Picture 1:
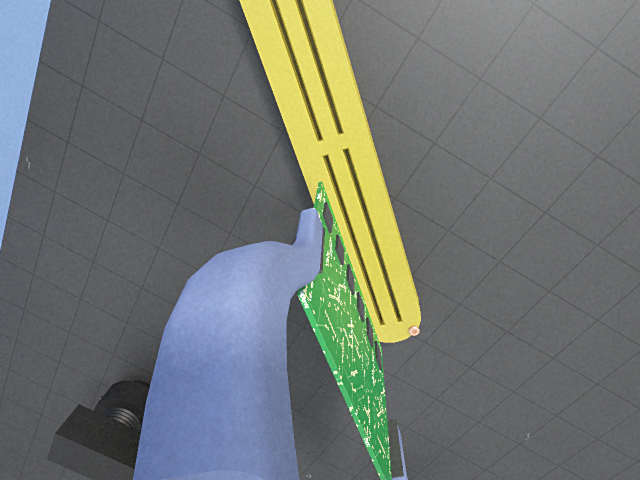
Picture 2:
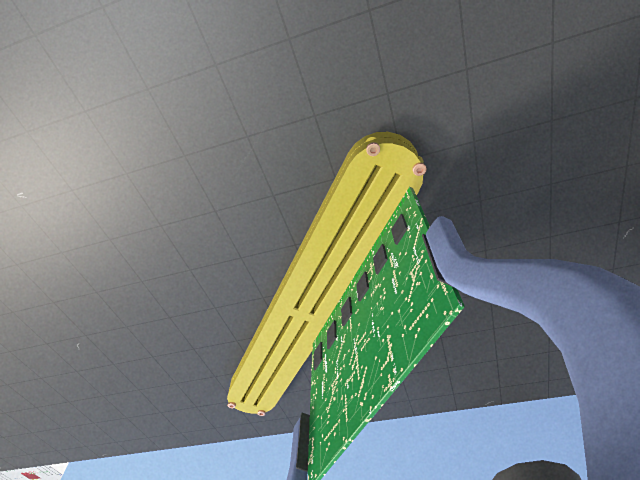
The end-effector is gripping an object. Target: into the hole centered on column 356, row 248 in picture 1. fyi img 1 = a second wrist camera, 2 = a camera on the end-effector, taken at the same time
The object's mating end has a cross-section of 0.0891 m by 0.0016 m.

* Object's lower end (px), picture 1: (353, 274)
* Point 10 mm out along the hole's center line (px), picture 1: (355, 258)
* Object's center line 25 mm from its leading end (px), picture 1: (353, 313)
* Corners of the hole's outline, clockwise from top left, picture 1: (323, 160), (328, 159), (383, 322), (379, 323)
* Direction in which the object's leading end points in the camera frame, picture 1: [0.08, -0.52, 0.85]
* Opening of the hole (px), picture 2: (349, 253)
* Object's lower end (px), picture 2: (356, 274)
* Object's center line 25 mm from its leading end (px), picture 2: (360, 313)
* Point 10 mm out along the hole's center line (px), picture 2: (349, 267)
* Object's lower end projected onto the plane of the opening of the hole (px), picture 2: (355, 249)
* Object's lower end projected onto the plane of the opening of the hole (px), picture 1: (355, 255)
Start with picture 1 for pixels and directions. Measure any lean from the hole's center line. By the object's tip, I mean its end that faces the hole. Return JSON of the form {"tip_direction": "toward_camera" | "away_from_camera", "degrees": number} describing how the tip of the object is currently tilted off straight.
{"tip_direction": "toward_camera", "degrees": 5}
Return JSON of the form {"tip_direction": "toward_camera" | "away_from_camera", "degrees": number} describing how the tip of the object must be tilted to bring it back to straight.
{"tip_direction": "away_from_camera", "degrees": 5}
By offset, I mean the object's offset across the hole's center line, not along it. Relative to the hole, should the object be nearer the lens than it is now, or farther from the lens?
Nearer
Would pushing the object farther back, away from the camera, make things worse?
Yes
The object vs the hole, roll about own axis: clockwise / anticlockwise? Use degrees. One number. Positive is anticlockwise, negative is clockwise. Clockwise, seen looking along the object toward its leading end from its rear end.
-1
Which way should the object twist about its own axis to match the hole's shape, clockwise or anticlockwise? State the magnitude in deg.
1° anticlockwise
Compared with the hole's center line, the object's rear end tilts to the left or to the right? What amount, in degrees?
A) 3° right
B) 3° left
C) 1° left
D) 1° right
A
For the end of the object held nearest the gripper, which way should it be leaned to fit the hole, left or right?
left
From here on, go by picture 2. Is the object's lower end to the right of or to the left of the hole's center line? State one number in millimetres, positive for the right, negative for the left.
+2.8
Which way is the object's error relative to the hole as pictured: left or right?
Right
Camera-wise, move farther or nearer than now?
Farther
